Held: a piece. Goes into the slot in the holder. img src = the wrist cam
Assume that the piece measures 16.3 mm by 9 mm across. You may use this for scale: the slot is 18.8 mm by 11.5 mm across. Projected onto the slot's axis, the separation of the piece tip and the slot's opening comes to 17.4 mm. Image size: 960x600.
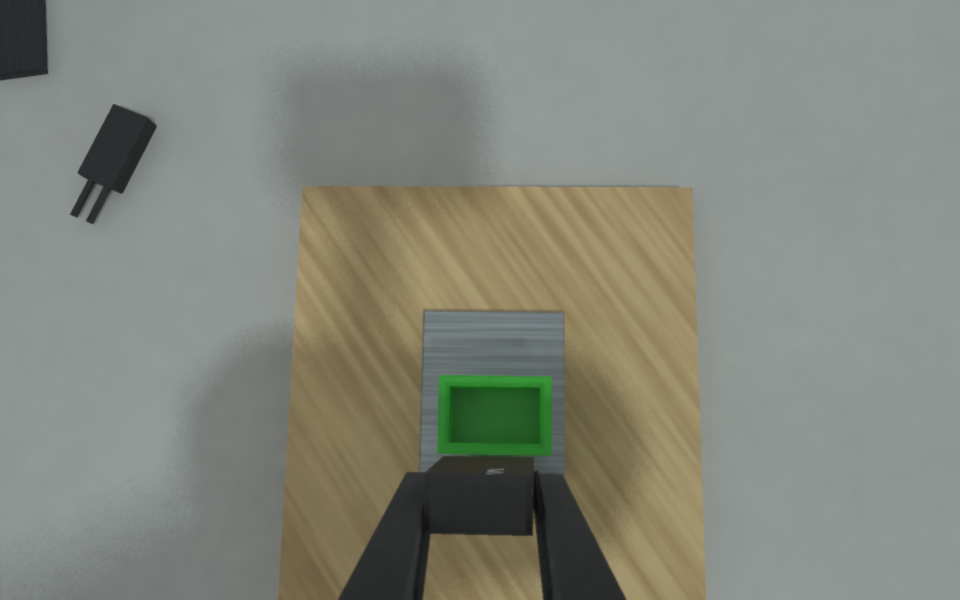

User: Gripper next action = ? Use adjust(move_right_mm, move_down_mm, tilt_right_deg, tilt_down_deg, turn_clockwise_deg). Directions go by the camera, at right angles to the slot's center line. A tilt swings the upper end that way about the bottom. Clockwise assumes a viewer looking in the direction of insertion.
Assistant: adjust(0.9, -12.4, 2, -5, 0)
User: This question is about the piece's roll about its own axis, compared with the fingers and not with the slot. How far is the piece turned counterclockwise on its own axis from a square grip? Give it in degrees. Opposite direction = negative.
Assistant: 0
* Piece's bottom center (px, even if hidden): (488, 481)
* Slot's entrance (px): (494, 414)
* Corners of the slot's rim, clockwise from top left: (449, 385), (540, 387), (540, 444), (448, 442)
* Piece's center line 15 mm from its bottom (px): (482, 494)
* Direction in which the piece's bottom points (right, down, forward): [0.08, 0.09, 0.99]
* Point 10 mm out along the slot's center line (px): (493, 413)
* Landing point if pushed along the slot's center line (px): (490, 476)
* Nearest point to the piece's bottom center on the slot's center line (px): (493, 411)
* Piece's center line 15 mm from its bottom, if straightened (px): (486, 486)
